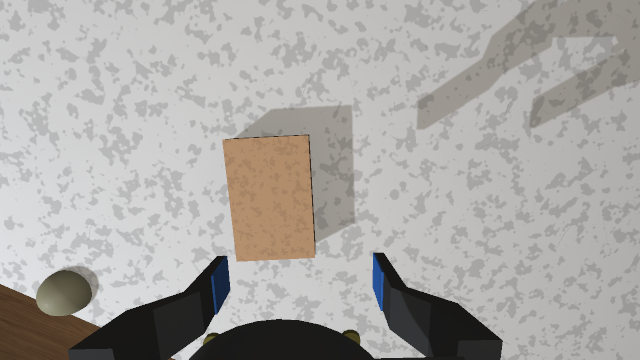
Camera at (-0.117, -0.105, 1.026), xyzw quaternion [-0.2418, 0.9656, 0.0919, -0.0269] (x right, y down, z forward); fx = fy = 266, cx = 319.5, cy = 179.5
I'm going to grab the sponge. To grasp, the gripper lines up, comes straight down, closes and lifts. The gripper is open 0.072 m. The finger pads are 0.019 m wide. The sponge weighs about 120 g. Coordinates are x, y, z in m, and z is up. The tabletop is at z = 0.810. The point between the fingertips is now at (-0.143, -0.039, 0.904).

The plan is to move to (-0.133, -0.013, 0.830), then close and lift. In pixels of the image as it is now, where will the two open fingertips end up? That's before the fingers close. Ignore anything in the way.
(234, 243) and (325, 241)

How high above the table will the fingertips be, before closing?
0.020 m

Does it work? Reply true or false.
true

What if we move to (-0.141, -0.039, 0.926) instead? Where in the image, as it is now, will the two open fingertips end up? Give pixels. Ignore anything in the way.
(208, 299) and (379, 295)

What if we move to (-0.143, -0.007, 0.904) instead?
(203, 321) and (342, 318)

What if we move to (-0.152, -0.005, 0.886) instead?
(228, 309) and (349, 306)

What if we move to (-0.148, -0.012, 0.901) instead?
(219, 314) and (355, 311)
